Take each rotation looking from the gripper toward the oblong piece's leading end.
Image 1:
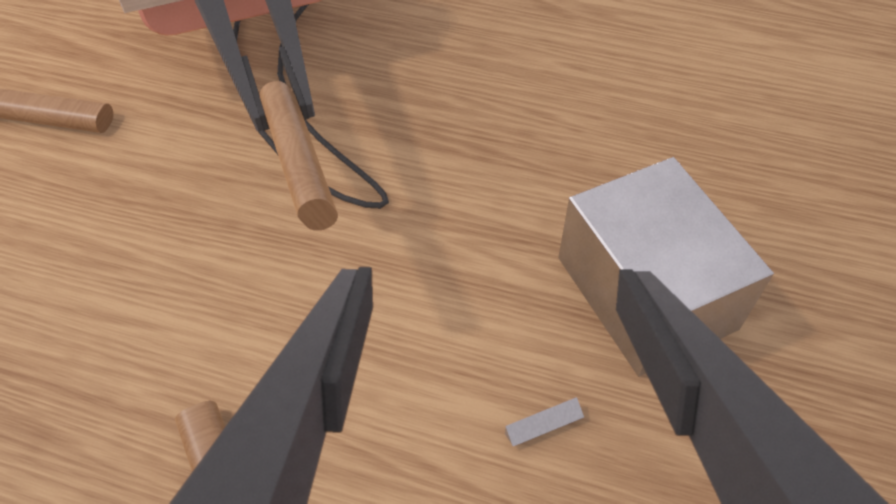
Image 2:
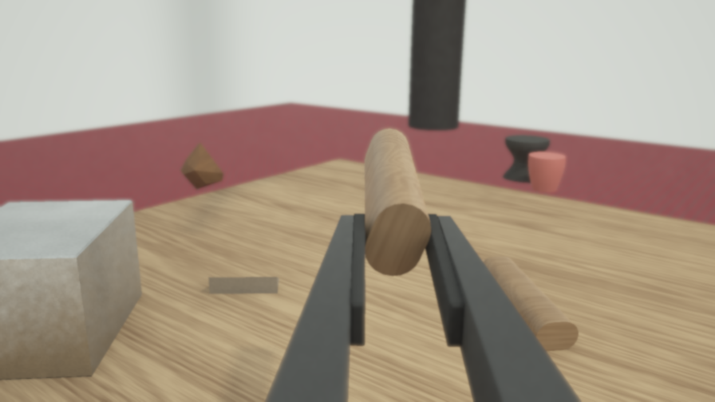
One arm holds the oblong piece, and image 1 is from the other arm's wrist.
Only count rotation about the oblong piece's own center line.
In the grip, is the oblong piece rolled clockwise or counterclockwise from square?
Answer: Clockwise
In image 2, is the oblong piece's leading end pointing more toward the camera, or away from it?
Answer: Away
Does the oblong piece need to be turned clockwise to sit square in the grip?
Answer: No
